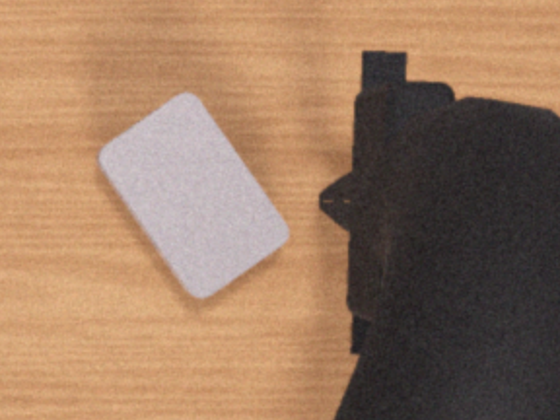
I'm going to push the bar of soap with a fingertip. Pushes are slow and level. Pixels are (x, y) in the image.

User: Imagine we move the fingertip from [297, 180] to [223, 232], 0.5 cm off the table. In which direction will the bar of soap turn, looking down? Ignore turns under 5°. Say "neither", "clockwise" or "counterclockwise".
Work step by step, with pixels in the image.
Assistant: In the image, it goes mostly left.
The center of mass is at [190, 195].
The push's line passes below the center of mass.
Pushing left, below the center of mass, turns it clockwise.
Answer: clockwise
